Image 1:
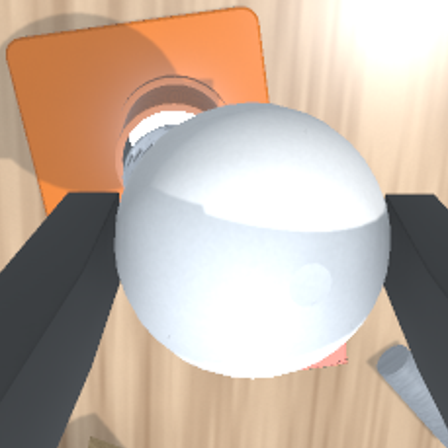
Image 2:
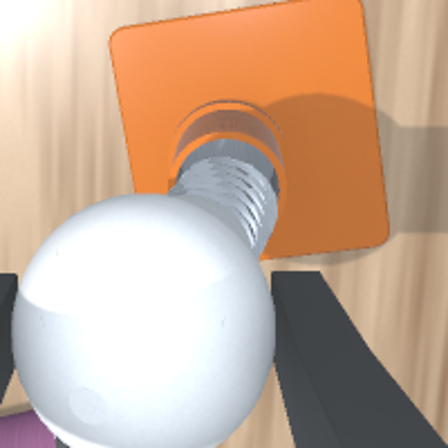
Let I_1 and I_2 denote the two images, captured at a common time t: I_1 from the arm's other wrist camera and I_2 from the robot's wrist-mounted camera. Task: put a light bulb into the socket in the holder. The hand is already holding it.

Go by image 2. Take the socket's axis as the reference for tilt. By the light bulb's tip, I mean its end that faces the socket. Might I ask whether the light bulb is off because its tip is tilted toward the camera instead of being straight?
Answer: Yes

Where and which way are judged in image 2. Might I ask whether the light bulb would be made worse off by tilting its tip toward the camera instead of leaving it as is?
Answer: Yes

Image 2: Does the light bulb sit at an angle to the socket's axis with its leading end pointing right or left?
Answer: right

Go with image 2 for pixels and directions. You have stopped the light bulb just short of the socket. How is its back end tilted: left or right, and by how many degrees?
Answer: Left, 15°

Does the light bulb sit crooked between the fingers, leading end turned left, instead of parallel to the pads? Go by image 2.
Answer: no
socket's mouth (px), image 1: (174, 161)
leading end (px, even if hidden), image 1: (173, 173)
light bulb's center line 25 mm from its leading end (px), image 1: (202, 197)
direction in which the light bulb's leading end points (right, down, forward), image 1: [-0.37, -0.23, 0.90]
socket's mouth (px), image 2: (227, 189)
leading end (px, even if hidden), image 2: (227, 203)
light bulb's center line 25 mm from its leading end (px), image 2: (195, 249)
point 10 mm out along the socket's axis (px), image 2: (226, 202)
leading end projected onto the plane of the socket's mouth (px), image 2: (227, 189)
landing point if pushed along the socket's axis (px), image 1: (173, 160)
